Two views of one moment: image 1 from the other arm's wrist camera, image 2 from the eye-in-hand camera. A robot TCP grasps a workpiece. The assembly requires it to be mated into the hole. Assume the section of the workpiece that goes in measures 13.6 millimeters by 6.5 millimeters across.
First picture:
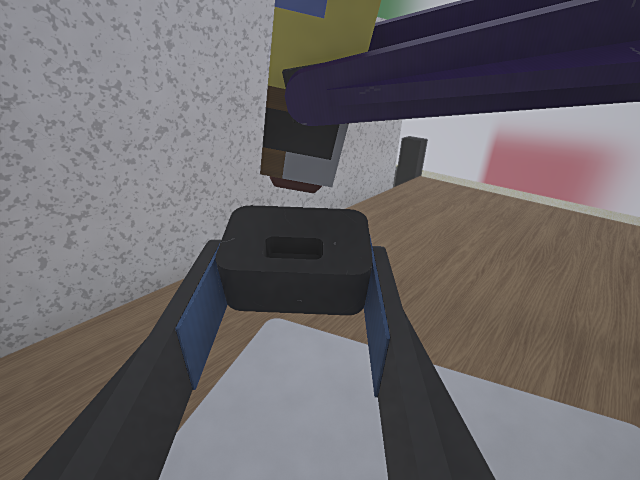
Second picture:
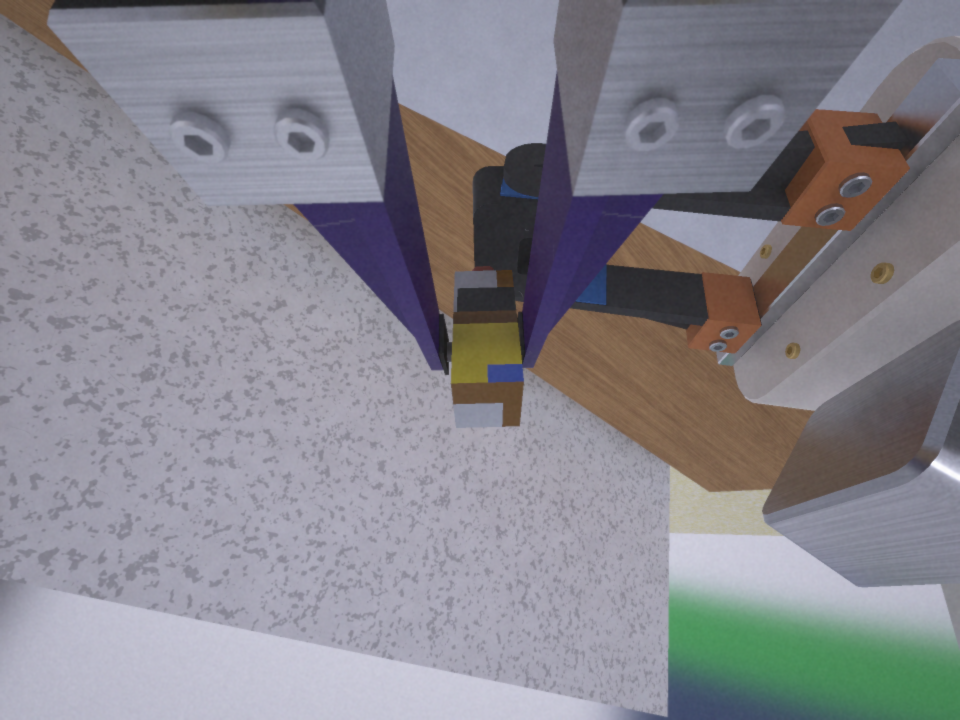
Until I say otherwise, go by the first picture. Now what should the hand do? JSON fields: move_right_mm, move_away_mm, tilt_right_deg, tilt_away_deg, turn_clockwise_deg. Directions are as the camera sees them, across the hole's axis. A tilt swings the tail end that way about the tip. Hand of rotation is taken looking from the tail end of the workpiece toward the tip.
{"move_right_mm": -1.0, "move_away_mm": -14.6, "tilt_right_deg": -10, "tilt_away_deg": 1, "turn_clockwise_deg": 1}
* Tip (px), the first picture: (295, 184)
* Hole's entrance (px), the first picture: (293, 247)
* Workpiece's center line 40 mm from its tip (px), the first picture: (326, 5)
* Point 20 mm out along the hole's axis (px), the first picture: (290, 178)
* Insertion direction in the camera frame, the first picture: [-0.03, 0.74, 0.67]
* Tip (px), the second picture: (483, 282)
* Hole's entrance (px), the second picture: (531, 257)
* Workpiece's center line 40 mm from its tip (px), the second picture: (487, 392)
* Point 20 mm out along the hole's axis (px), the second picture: (536, 309)
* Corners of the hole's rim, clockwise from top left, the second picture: (519, 238), (547, 237), (541, 274), (516, 274)
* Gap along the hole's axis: 9.3 mm
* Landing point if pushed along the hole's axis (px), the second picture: (482, 259)
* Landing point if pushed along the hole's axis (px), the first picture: (296, 212)
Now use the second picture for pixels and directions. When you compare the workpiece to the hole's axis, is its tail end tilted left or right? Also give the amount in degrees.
Right, 1°
